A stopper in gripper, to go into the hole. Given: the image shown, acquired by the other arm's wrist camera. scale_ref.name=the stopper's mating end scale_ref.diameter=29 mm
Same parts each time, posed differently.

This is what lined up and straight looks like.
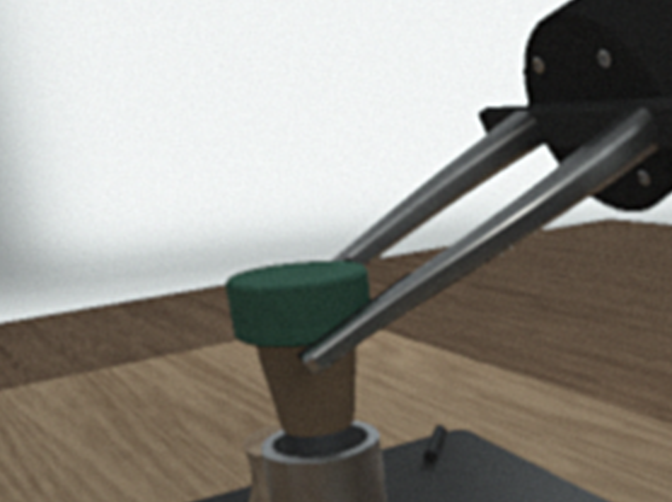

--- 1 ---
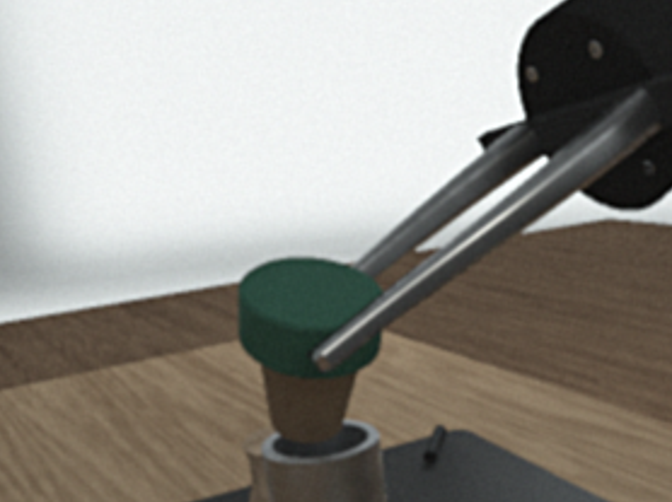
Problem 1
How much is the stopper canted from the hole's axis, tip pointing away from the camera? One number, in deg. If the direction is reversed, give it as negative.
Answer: 19
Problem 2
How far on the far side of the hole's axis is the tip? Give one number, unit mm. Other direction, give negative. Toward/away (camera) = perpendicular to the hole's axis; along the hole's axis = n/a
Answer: 5.0
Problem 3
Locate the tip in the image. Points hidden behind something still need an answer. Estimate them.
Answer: (307, 420)
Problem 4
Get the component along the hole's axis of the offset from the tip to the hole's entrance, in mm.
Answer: 5.1

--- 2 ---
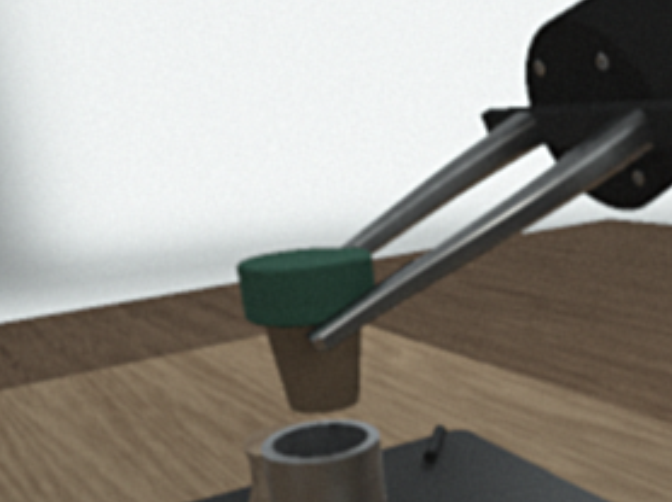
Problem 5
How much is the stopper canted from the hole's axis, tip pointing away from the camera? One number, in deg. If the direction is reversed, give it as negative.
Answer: 0
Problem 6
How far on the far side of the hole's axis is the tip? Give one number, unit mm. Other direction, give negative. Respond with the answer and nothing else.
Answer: 13.4
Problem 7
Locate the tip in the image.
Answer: (324, 402)
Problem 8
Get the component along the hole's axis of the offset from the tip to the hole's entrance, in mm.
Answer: 7.5

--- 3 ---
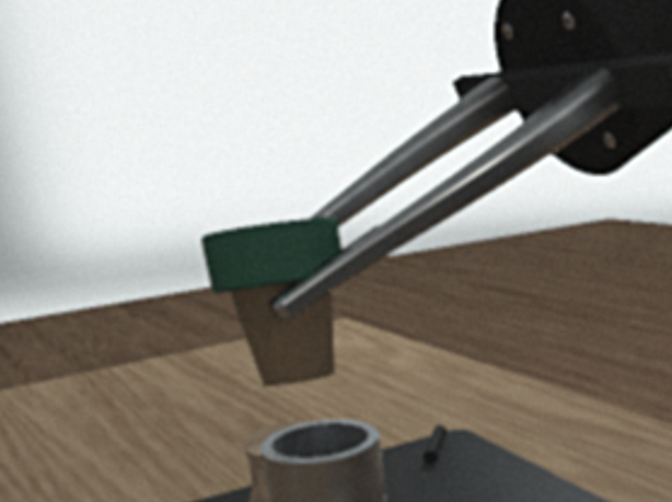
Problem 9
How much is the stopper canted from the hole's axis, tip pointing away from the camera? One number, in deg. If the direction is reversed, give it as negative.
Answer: -10
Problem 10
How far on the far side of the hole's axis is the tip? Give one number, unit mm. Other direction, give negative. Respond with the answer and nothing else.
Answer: 10.0
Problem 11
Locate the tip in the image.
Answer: (299, 378)
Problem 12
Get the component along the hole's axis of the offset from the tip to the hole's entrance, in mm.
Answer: 17.3

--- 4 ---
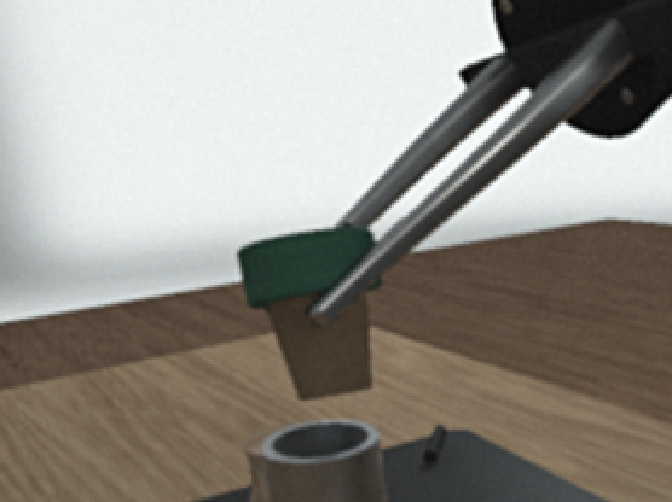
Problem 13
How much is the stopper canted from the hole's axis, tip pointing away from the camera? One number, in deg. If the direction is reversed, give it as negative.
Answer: -15
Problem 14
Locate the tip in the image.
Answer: (336, 394)
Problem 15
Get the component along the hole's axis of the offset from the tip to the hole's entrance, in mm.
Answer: 14.3

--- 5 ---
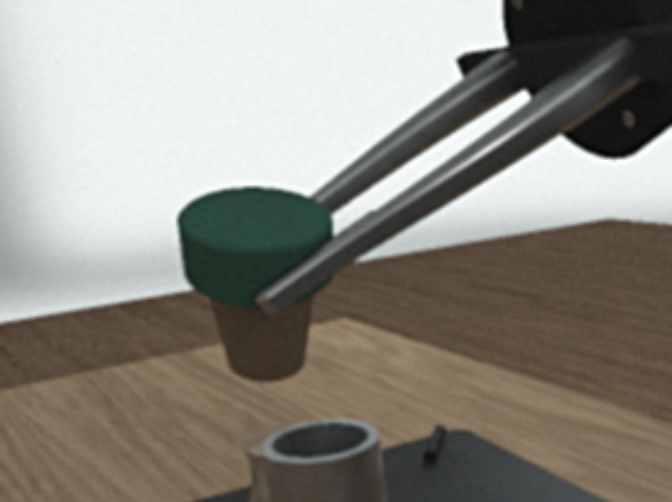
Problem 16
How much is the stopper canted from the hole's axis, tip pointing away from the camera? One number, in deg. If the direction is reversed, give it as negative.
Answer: 18
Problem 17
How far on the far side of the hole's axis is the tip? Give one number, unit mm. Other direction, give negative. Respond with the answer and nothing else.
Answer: 4.4
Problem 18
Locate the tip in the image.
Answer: (267, 361)
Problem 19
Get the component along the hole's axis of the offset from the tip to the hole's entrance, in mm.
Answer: 25.7

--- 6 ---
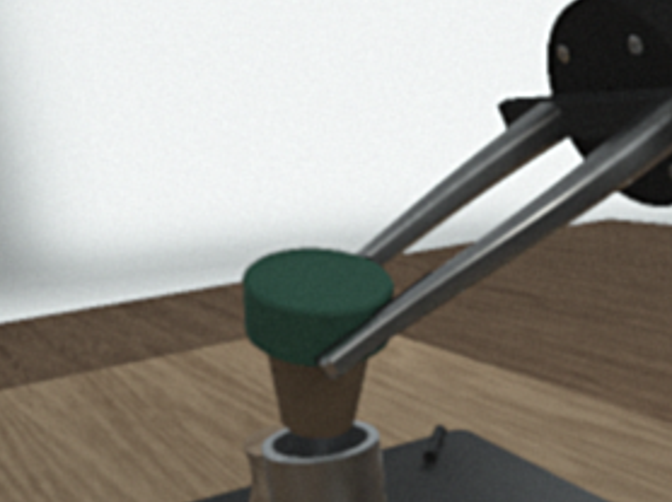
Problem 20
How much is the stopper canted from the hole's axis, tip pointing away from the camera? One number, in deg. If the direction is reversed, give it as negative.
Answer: 16
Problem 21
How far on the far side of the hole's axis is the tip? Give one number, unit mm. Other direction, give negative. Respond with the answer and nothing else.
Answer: -2.6
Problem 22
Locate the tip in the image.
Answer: (318, 417)
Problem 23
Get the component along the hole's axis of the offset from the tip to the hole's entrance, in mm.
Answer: 8.3

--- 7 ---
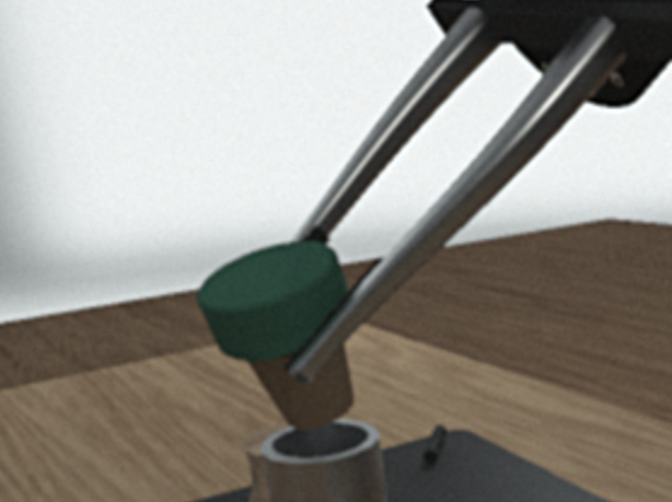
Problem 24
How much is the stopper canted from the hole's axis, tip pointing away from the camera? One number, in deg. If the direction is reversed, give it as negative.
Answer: 12
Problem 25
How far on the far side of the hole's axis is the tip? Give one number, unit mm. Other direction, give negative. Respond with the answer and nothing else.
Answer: 2.6
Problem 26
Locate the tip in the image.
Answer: (319, 407)
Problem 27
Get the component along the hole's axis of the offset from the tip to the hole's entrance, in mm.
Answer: 9.6
